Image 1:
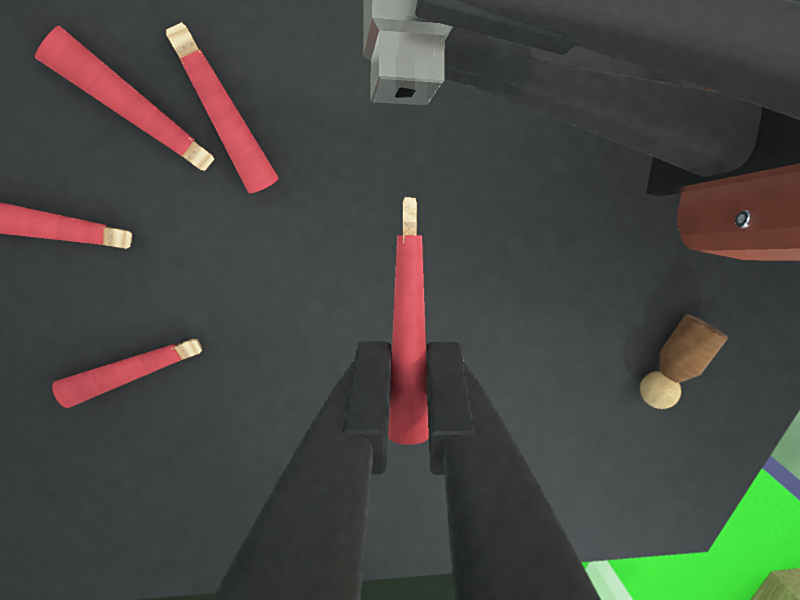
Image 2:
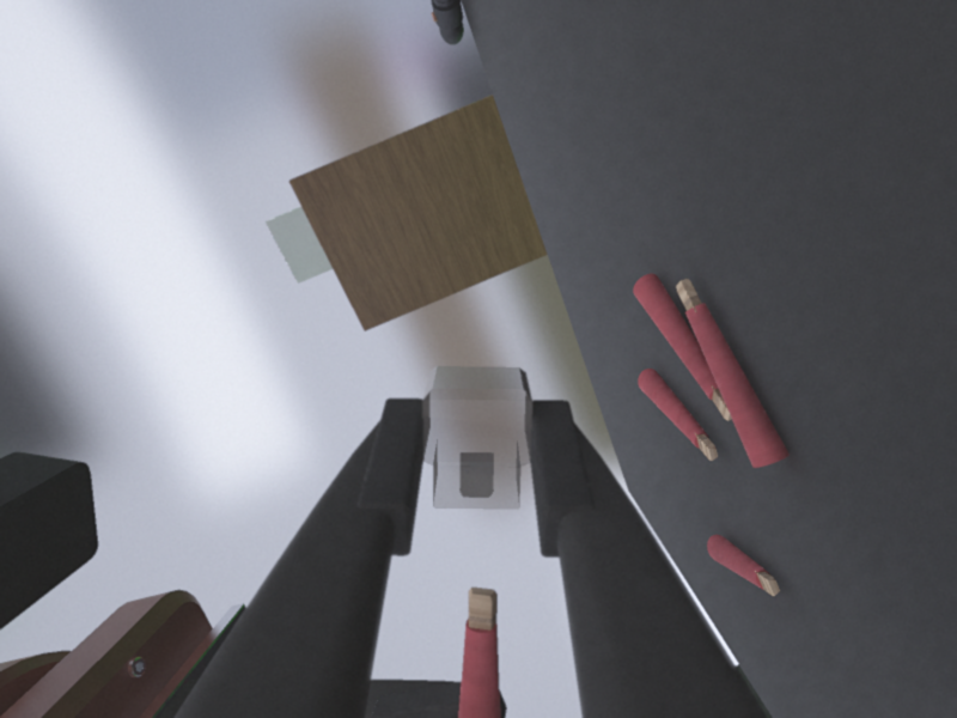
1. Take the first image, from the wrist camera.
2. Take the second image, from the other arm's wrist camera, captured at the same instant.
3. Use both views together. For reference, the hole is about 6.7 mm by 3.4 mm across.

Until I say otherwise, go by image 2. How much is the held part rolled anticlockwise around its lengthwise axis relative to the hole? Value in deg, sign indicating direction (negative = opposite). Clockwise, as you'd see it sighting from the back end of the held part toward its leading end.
+10
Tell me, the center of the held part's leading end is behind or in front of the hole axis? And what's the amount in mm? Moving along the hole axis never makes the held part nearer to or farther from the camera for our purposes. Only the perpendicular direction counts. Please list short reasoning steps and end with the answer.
Image 2: leading end at (482, 591), hole at (476, 492)
Image 1: leading end at (409, 198), hole at (405, 93)
Let g be the gap along the axis, d the offset away from image 2's camera, and s the offset to the right in image 2
s ≈ 1.4 mm
In image 2 it looks 19.6 mm out along the axis: 0.88 g - 0.48 d = 19.6
In image 1 it looks 1.1 mm across the axis (right is positive): -0.99 d - 0.16 s = 1.1
Solving: g = 21.5 mm, d = -1.3 mm
Answer: in front, 1.3 mm
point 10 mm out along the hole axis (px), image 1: (404, 141)
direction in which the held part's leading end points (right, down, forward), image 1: [0.01, -1.00, -0.06]
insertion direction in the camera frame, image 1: [0.01, -1.00, -0.07]
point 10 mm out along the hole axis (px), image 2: (475, 537)
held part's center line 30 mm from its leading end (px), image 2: (479, 709)
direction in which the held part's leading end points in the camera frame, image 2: [0.02, -0.96, -0.28]
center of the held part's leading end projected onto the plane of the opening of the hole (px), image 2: (483, 496)
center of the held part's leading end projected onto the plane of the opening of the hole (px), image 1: (410, 95)
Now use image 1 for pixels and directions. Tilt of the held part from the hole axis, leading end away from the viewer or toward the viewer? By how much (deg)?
0 deg
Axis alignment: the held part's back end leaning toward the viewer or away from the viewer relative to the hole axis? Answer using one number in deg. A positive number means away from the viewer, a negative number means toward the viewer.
0
